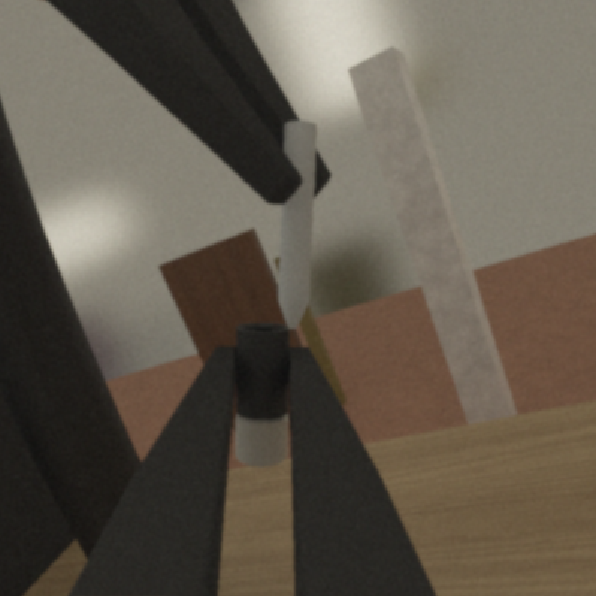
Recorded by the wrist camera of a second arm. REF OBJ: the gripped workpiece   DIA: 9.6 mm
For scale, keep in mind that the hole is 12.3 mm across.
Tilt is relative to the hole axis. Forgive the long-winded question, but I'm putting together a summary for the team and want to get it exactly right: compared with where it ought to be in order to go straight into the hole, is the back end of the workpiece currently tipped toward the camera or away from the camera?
Away

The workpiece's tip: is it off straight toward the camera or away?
Toward, by 7°.

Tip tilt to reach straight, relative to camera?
7° away from the camera.

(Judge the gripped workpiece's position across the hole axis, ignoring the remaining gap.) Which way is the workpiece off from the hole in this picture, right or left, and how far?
Right, 9.5 mm
